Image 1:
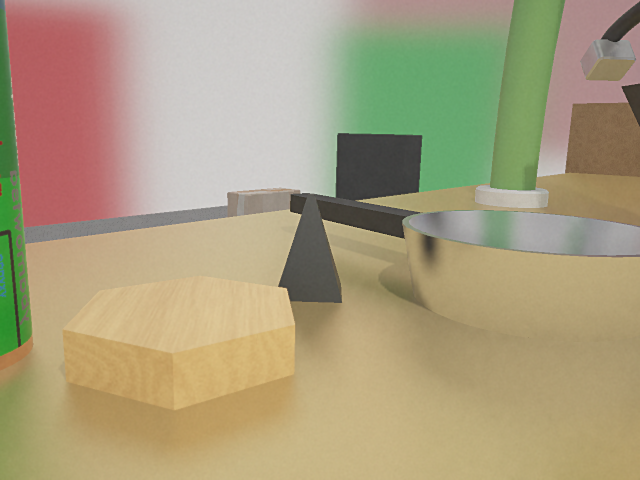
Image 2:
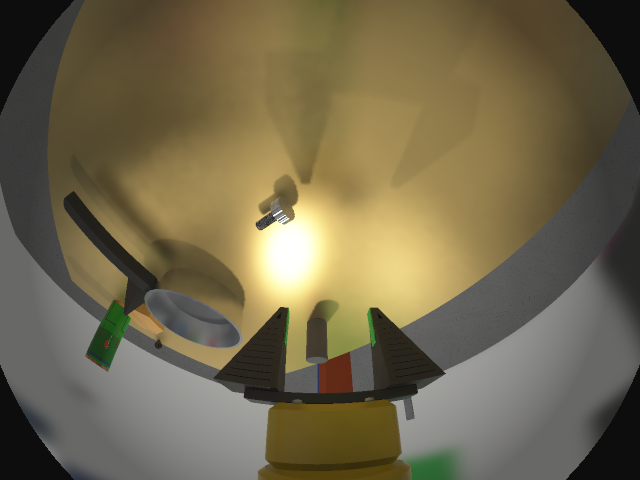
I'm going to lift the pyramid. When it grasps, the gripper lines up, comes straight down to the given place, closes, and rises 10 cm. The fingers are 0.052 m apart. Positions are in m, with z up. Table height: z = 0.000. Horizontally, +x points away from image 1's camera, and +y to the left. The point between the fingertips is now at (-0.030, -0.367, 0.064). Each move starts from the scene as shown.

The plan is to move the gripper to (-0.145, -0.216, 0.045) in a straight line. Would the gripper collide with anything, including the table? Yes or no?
No

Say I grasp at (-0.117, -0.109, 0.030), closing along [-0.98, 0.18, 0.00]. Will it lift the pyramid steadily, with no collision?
Yes

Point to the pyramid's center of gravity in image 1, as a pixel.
(309, 265)

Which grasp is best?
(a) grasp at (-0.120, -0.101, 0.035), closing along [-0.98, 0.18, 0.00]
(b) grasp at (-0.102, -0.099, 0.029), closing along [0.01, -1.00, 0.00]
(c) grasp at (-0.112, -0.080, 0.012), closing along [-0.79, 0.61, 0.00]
(a)

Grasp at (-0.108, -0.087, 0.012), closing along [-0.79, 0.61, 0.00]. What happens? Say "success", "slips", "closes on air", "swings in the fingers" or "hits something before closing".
slips

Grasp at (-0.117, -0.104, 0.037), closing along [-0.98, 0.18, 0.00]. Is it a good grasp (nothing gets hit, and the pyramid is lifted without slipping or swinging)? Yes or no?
Yes

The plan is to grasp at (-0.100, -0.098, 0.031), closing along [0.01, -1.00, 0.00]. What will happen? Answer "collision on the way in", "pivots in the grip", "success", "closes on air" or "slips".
closes on air

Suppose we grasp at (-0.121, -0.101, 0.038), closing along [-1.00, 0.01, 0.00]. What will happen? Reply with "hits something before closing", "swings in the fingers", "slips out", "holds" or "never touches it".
holds
